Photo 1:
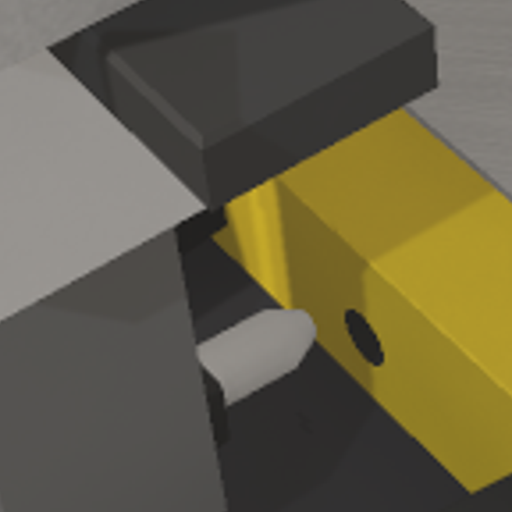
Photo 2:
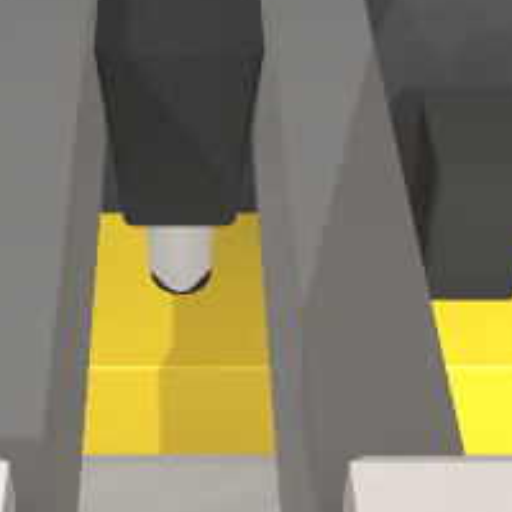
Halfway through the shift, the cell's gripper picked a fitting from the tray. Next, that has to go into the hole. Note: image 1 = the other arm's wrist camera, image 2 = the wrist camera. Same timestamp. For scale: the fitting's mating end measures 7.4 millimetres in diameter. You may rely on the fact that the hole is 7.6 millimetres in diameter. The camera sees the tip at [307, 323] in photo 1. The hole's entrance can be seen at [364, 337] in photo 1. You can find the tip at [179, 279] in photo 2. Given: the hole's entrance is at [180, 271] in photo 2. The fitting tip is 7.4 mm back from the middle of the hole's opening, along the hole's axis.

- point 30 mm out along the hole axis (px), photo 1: [145, 465]
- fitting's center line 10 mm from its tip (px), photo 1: [233, 364]
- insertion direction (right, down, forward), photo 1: [0.80, -0.47, 0.38]
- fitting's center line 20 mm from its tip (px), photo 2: [179, 157]
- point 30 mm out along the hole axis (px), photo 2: [181, 86]
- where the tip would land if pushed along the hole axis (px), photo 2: [179, 319]
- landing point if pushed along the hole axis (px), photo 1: [360, 293]
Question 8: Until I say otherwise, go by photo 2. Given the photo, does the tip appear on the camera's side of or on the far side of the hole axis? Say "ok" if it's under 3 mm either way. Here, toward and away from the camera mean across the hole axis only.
camera's side
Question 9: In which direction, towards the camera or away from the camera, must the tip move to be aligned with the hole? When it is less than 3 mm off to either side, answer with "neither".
away
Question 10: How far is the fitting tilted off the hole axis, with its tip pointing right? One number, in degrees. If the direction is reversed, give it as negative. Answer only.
0
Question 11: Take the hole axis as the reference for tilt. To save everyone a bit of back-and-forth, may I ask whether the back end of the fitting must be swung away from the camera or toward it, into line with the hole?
Away
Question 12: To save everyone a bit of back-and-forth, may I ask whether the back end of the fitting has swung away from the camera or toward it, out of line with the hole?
Toward
